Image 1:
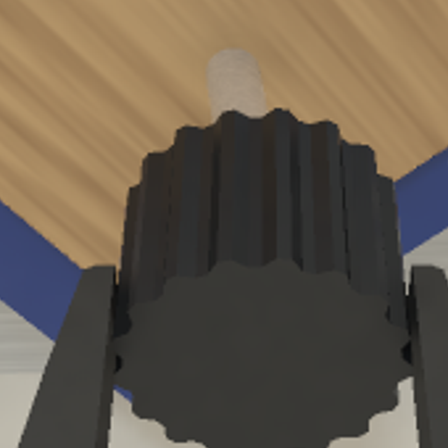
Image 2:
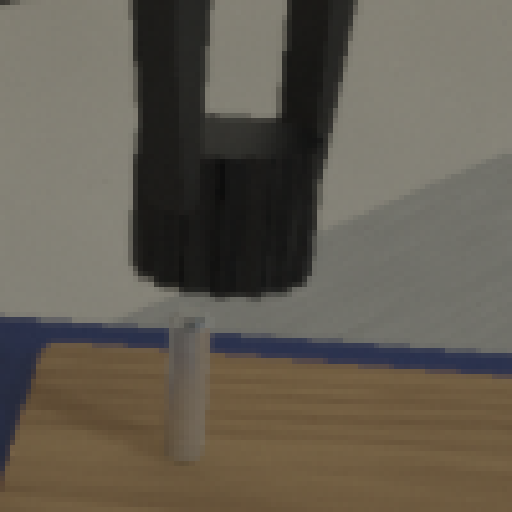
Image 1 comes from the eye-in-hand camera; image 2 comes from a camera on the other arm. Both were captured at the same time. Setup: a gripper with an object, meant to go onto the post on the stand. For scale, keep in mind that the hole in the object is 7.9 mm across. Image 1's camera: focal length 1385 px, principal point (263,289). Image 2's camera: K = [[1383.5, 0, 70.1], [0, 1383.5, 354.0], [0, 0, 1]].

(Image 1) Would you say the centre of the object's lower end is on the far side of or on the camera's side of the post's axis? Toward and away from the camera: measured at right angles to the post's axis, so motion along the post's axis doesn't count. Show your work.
Image 1: leading end at (262,216), post at (253,198)
Image 2: leading end at (220,267), post at (191,312)
Let g be the gap along the axis, d the offset away from image 1's camera, and s the offset to the right in image 1
s ≈ 0.6 mm
In image 1 it looks 2.2 mm out along the axis: 0.6 g + 0.8 d = 2.2
In image 2 it looks 8.1 mm out along the axis: 0.88 g + 0.25 d - 0.41 s = 8.1
Solving: g = 11.1 mm, d = -5.5 mm
So: Camera's side
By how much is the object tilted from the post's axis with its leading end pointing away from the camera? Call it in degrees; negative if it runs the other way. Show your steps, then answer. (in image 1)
Leading end at (262,216)
20 mm back along its center line: (262,343)
If it were straight, that would be at (282,331)
The difference has a component of 9.7 px away from the camera
At about 7.02 px/mm, that's 9.7 / 7.02 = 1.4 mm
Its back end leans asin(1.4 / 20) = 4° that way, so its leading end points towards the camera
So: -4
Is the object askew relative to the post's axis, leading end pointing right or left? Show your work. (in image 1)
Leading end at (262,216)
20 mm back along its center line: (262,343)
If it were straight, that would be at (282,331)
The difference has a component of 22.0 px left
At about 9.55 px/mm, that's 22.0 / 9.55 = 2.3 mm
Its back end leans asin(2.3 / 20) = 7° that way, so its leading end points right
So: Right
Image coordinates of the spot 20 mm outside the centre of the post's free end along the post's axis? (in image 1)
(271,303)
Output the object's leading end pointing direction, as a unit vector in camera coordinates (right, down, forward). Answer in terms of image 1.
[0.00, -0.71, 0.70]
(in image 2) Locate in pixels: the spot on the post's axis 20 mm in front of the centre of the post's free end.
(197,210)
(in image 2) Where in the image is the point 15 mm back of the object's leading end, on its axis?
(226,183)
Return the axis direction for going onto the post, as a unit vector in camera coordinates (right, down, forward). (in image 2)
[-0.01, 0.86, 0.51]
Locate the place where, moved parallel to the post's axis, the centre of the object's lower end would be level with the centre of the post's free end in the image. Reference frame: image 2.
(216,323)
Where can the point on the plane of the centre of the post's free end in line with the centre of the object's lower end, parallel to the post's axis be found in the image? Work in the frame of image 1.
(252,160)
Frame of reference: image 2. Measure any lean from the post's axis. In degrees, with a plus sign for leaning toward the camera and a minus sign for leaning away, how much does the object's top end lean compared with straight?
-8°
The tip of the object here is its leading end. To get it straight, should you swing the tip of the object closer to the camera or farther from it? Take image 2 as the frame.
farther
